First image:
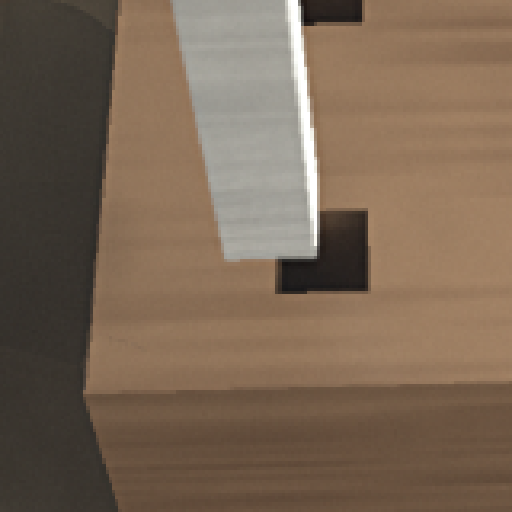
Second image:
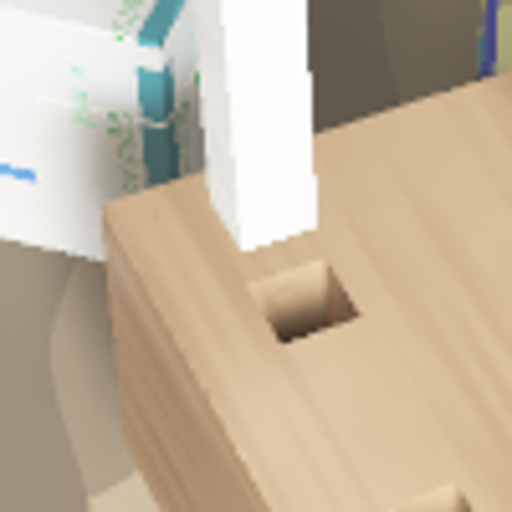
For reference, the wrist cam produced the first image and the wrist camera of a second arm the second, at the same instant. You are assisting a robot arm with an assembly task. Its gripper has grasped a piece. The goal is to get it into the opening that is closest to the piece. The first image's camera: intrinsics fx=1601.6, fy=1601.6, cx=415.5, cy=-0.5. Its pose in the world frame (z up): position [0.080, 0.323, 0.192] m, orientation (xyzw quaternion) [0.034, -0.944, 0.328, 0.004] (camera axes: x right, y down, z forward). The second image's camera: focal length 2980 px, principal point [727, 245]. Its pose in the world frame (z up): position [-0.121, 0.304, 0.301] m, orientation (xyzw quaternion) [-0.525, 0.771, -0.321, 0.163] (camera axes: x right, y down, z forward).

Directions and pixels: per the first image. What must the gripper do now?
Tilt the piece's back end 2° to the right, pivoting on its tip. Shift the piece 4.9 mm to the right and 2.3 mm away from the viewer. Then guide it straight in.
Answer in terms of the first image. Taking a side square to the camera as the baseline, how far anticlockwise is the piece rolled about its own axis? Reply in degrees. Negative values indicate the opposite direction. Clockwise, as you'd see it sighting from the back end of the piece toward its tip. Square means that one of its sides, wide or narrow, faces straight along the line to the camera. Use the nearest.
-8
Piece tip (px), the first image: [271, 220]
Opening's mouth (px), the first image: [322, 251]
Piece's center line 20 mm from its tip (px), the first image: [254, 104]
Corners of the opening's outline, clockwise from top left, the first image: [275, 211], [367, 209], [370, 291], [274, 294]
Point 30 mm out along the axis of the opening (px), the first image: [316, 84]
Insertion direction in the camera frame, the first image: [-0.03, 0.62, 0.78]
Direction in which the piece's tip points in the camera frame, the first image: [0.01, 0.62, 0.79]
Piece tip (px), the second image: [263, 215]
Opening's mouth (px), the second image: [303, 301]
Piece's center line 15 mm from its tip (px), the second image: [256, 116]
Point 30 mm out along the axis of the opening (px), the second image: [298, 114]
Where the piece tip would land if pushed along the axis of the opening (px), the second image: [265, 279]
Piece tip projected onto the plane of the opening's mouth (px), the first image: [276, 274]
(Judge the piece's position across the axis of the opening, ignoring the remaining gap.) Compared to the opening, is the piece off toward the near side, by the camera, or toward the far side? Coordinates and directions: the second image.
Toward the far side, 3.4 mm.
